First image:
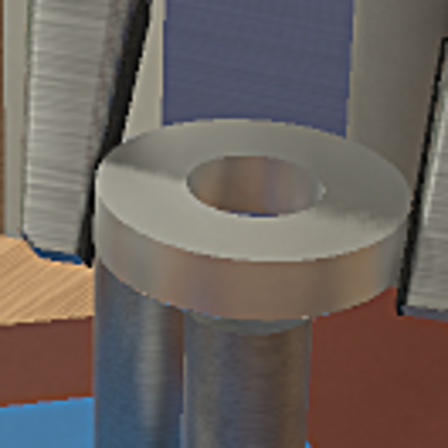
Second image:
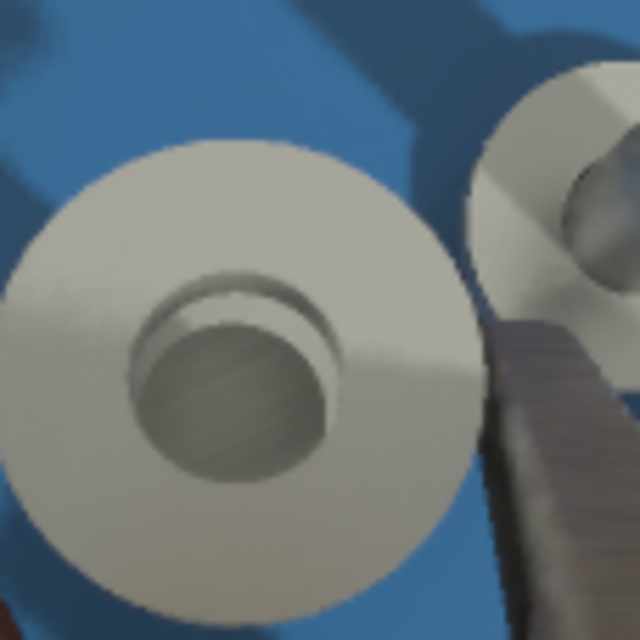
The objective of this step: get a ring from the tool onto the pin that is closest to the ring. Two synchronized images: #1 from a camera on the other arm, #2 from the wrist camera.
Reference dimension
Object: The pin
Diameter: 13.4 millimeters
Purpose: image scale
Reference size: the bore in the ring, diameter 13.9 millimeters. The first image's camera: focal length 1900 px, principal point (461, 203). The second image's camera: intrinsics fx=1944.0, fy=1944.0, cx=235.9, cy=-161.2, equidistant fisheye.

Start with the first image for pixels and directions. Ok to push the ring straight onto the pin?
Not yet. Tilt the ring's back end 4 deg away from the camera, pivoting on its bottom. Shift the ring 1 mm away from the camera. Then push it straight on.
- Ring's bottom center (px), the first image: (251, 243)
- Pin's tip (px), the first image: (249, 305)
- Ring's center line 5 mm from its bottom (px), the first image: (254, 200)
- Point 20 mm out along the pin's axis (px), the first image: (257, 127)
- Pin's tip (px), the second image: (232, 415)
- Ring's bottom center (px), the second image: (236, 393)
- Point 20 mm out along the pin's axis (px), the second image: (245, 390)
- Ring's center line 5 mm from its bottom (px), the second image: (236, 381)
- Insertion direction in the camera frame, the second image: [-0.04, 0.37, 0.93]
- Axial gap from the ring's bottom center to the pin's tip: 8 mm
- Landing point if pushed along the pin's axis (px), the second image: (231, 402)
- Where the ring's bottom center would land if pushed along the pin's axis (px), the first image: (248, 309)
